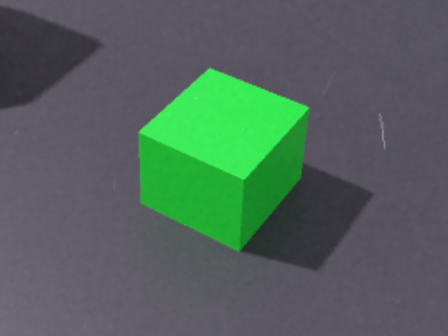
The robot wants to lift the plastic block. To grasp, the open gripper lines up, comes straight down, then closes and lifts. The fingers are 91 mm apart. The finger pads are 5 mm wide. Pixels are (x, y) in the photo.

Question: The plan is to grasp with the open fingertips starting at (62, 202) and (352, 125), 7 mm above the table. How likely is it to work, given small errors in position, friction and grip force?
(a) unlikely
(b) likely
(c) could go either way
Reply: c
